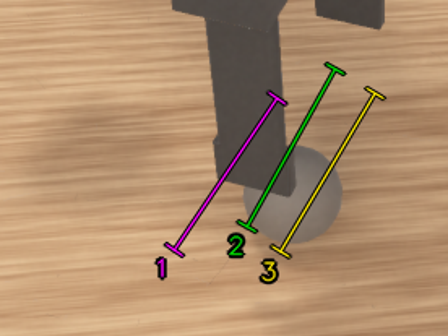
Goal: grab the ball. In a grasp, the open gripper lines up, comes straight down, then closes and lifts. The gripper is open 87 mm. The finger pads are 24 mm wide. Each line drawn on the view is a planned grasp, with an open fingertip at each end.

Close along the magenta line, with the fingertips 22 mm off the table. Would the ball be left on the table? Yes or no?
Yes
